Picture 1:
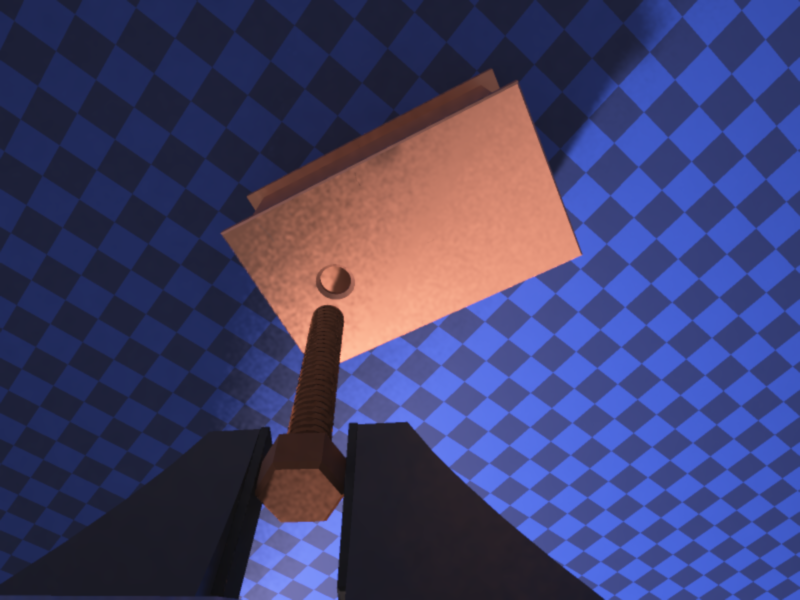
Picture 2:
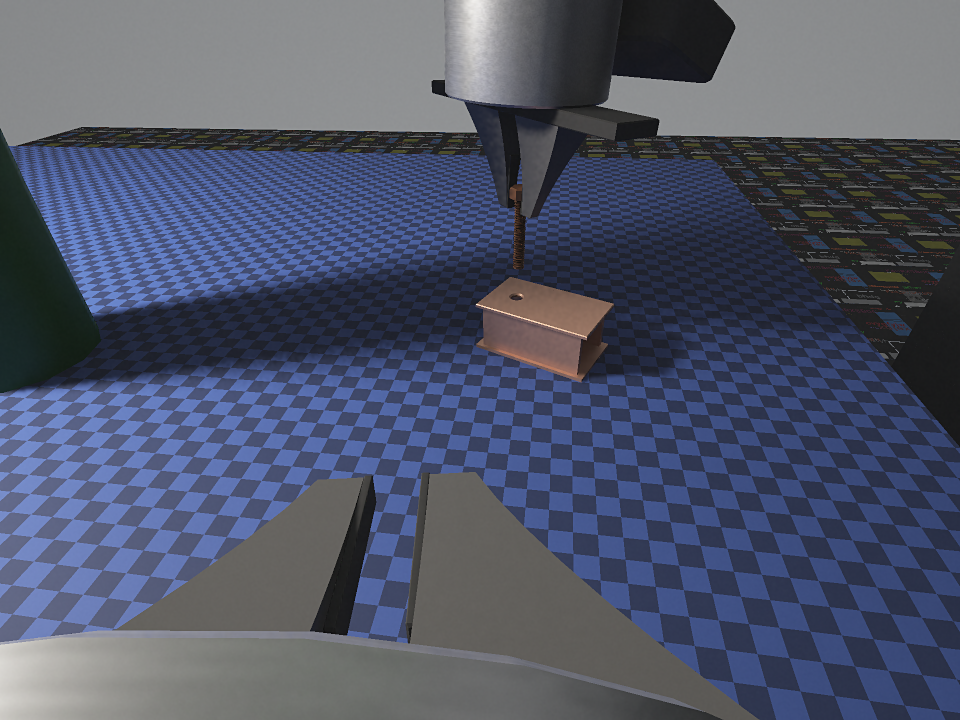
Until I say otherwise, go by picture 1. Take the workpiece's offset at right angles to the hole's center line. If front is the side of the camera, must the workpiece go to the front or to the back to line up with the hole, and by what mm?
To the back, 1 mm.

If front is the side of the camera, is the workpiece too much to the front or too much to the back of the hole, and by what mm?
Too much to the front, 1 mm.

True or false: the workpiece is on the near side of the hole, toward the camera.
True
